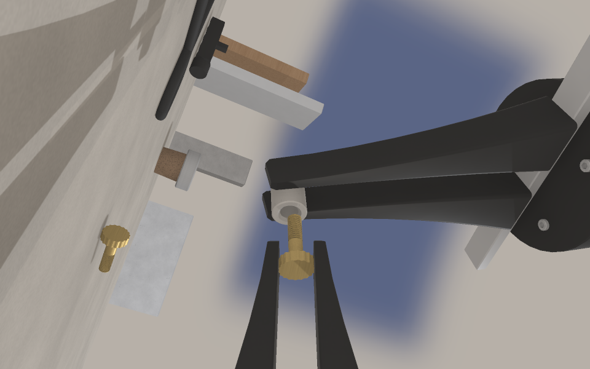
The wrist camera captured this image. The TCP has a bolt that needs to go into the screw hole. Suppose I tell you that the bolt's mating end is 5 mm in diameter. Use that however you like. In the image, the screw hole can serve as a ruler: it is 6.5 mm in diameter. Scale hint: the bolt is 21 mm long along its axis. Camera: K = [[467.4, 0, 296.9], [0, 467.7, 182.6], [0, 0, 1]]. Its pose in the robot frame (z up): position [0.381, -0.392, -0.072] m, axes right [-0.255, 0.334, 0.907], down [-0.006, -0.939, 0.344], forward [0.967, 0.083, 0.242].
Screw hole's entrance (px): [289, 213]
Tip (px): [294, 218]
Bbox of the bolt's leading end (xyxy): [287, 213, 301, 222]
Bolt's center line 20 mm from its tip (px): [296, 266]
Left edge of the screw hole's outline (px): [280, 214]
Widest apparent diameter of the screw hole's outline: 18 px
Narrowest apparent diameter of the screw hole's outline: 12 px
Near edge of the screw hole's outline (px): [288, 207]
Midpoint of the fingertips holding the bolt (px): [296, 251]
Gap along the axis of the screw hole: 1.2 mm
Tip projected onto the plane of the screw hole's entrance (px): [294, 215]
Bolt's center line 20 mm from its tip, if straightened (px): [298, 264]
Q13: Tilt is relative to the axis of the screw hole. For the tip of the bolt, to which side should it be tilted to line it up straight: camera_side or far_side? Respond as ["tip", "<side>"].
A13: ["tip", "far_side"]
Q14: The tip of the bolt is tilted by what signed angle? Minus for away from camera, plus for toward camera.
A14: +3°
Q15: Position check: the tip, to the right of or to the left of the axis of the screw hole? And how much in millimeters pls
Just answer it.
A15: Right, 1.6 mm
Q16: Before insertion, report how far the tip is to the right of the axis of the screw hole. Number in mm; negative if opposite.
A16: 1.6
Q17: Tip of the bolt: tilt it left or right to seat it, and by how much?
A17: Left by 2°
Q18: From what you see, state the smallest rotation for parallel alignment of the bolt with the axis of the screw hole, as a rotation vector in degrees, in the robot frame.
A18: [0, 0, -4]
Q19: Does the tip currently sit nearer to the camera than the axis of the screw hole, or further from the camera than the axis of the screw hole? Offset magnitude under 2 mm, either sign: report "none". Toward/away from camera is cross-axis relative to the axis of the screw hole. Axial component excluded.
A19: none
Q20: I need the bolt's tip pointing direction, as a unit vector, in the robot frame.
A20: [0.67, 0.73, -0.12]
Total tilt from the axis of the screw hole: 4°
